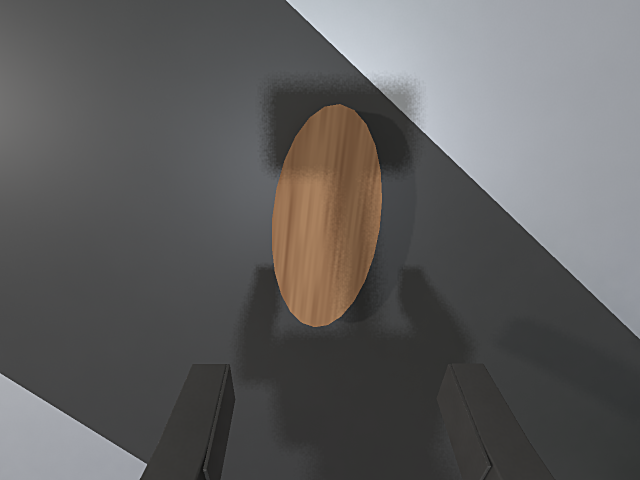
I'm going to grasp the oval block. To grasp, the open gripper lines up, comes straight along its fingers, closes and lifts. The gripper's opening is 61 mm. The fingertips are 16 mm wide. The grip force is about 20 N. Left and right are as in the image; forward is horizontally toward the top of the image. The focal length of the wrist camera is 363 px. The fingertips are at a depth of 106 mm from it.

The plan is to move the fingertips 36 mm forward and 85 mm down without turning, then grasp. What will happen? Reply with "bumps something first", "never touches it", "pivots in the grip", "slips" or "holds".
holds

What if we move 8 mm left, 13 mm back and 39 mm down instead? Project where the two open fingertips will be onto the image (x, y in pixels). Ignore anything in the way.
(234, 353) and (385, 353)

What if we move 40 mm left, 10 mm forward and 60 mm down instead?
(168, 280) and (307, 281)

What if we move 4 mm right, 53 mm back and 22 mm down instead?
(262, 468) and (420, 466)

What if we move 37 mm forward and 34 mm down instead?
(246, 232) and (415, 234)
